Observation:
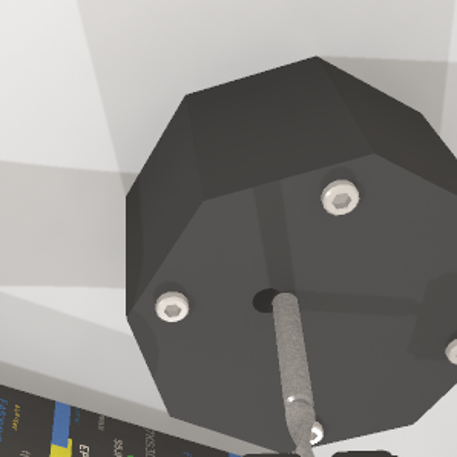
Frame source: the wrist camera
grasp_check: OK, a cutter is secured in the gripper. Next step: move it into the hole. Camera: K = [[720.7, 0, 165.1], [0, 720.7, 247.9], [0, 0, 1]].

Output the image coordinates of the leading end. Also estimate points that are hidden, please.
(284, 300)
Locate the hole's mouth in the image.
(268, 300)
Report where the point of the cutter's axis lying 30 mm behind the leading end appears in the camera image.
(303, 435)
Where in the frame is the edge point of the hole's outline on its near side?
(265, 289)
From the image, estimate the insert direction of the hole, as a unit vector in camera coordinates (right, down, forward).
[-0.05, -0.58, 0.81]
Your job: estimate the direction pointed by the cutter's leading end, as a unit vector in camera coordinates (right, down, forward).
[0.04, -0.60, 0.80]
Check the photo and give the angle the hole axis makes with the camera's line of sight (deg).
41°
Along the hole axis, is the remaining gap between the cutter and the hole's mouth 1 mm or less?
yes
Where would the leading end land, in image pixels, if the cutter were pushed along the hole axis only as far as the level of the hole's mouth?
(284, 299)
